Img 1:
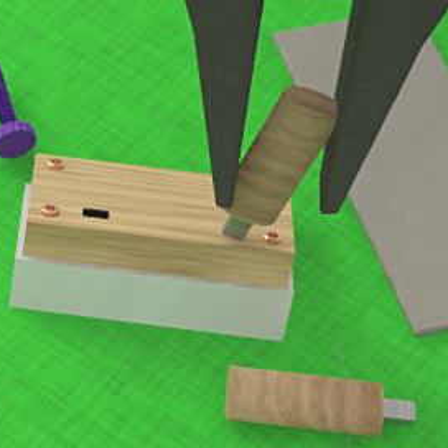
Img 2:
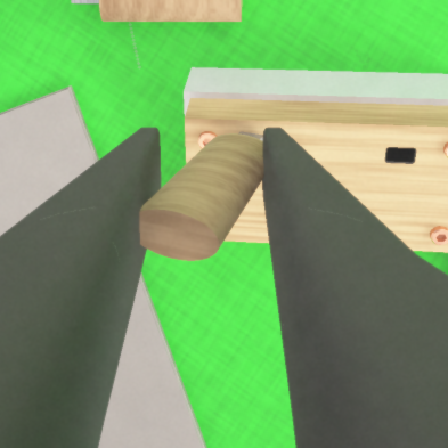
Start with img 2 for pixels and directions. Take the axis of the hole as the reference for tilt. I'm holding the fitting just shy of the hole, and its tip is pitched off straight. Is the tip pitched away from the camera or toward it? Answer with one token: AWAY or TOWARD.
AWAY

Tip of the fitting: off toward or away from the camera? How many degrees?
Away, 14.4°

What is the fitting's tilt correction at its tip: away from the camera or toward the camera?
The tip needs 14.4° toward the camera.

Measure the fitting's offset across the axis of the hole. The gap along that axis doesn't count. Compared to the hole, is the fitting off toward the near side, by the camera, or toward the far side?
Toward the near side, 10.5 mm.

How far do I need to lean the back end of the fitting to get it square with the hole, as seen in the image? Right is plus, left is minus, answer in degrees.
11.0°

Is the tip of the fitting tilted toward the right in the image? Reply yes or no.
yes

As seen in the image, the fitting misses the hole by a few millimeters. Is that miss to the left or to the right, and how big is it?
To the left, 32.6 mm

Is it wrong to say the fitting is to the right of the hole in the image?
Yes

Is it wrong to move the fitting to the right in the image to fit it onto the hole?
No
